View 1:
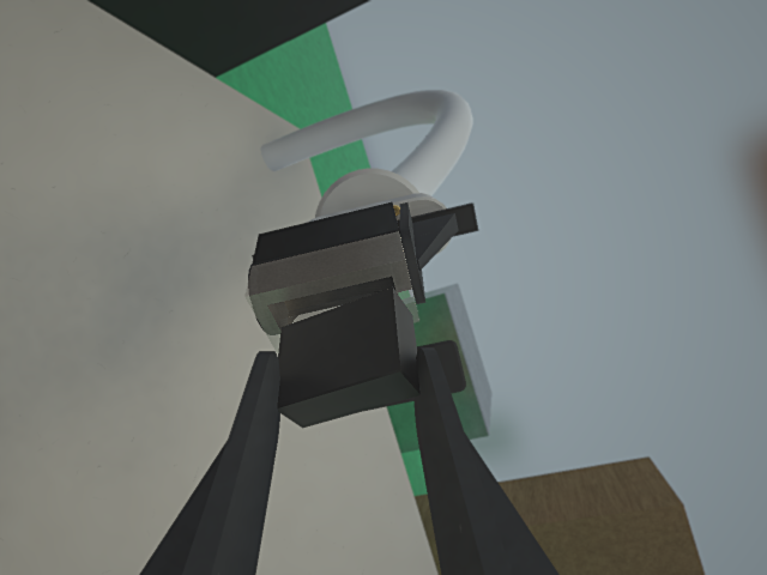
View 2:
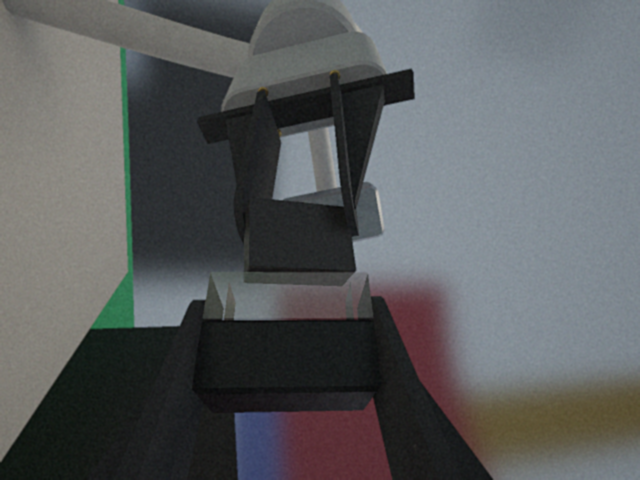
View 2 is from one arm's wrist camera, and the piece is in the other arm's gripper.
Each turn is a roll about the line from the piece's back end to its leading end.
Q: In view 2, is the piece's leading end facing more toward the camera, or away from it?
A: toward
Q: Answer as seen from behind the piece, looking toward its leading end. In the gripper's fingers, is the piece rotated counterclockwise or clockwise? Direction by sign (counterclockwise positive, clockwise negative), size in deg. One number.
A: 29
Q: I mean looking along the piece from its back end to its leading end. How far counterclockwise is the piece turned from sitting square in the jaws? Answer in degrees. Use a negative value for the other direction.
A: 29
